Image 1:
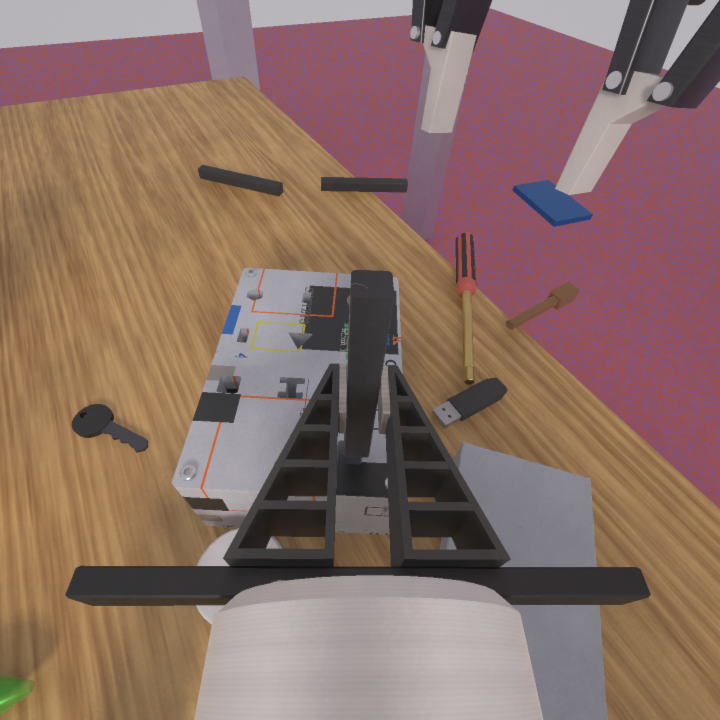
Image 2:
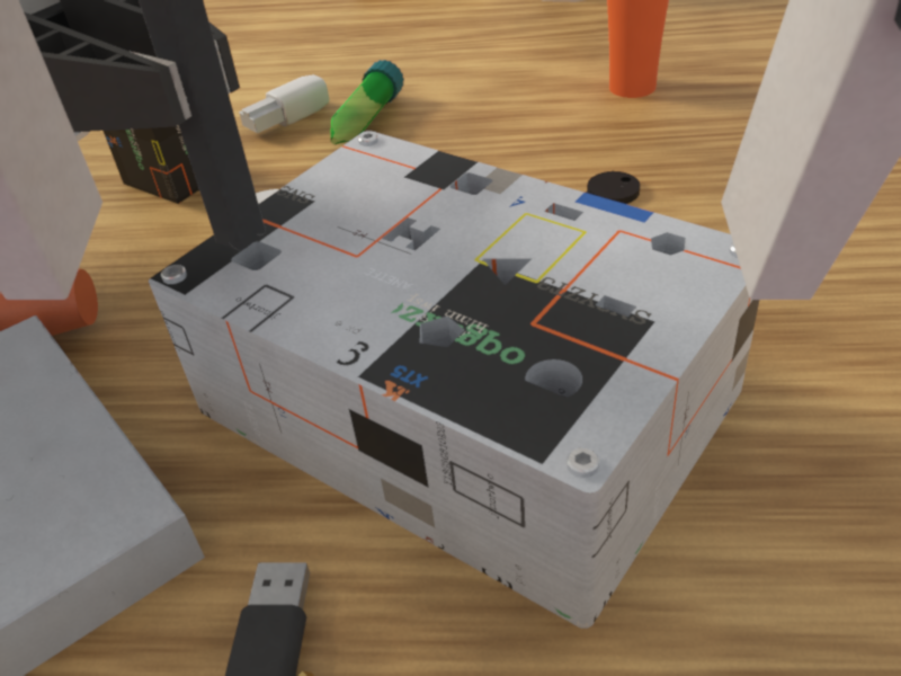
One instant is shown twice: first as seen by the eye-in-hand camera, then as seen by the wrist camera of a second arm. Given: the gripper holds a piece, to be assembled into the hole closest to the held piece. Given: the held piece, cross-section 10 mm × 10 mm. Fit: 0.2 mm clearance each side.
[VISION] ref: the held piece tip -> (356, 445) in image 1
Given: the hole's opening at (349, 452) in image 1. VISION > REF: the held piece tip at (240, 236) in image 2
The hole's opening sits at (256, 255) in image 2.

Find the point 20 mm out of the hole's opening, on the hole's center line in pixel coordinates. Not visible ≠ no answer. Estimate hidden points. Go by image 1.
(351, 428)

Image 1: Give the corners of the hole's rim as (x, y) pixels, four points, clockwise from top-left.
(338, 440), (362, 441), (362, 464), (336, 463)

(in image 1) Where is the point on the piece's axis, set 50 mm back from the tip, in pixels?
(364, 368)

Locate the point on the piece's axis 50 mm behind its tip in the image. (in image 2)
(185, 47)

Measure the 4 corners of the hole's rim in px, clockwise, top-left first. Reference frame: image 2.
(228, 260), (256, 240), (284, 251), (256, 272)

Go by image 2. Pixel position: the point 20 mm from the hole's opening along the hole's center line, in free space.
(237, 190)

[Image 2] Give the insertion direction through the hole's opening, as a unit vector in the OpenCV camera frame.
[0.09, 0.74, 0.66]

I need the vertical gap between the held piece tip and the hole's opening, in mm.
7.5 mm

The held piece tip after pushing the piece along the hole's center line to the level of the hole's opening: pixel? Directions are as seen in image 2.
(247, 259)

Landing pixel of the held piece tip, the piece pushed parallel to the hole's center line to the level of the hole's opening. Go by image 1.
(355, 454)

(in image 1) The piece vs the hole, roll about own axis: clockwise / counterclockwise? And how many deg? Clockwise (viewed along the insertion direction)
counterclockwise, 2°

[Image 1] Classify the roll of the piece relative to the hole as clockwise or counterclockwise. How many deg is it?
counterclockwise, 2°

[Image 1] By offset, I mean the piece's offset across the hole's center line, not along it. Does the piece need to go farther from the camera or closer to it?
Farther from the camera, by 0.7 mm.

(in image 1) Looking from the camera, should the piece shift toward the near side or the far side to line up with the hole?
Far side
